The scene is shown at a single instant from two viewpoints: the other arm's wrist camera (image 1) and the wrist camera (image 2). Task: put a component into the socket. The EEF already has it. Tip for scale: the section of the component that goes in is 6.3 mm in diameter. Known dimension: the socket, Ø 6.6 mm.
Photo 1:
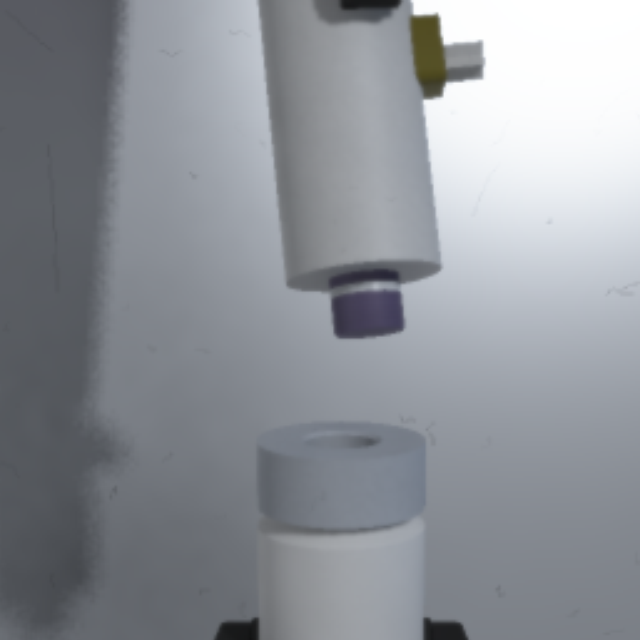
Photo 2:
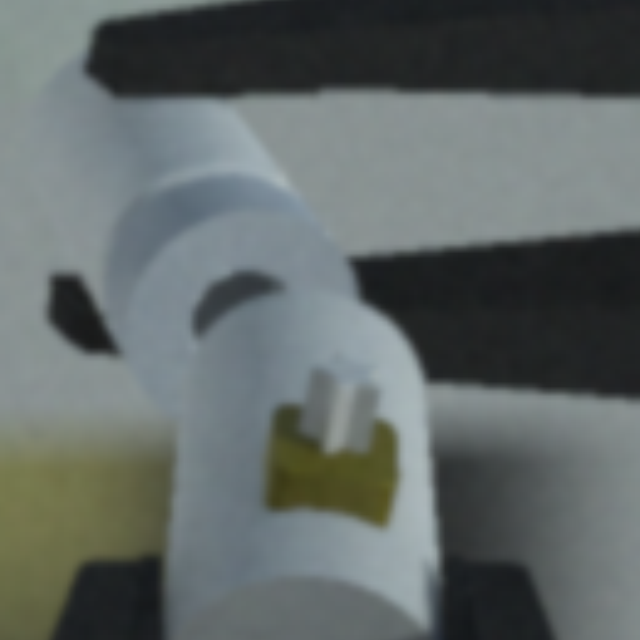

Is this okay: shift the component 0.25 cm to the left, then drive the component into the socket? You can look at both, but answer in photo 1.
No. Swing the component's tail end 6 deg to the right and 16 deg toward the viewer, pivoting on its tip. Then make that move, and guide it straight in.
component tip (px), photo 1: (369, 333)
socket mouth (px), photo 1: (341, 439)
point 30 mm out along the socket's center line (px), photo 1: (341, 96)
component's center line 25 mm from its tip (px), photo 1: (341, 57)
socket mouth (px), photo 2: (243, 322)
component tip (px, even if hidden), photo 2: (302, 353)
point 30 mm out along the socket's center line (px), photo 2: (397, 566)
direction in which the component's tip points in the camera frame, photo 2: [0.03, -0.41, 0.91]
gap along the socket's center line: 0.97 cm
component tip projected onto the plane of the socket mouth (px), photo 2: (257, 285)
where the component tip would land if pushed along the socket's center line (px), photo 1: (369, 440)
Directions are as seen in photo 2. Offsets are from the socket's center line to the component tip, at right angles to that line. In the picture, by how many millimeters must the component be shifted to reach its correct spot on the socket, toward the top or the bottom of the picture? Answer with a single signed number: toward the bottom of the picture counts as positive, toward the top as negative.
+2.4 mm
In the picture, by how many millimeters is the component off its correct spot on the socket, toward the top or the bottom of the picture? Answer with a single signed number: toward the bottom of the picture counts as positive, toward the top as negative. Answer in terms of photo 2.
-2.4 mm
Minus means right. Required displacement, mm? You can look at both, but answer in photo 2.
0.9 mm
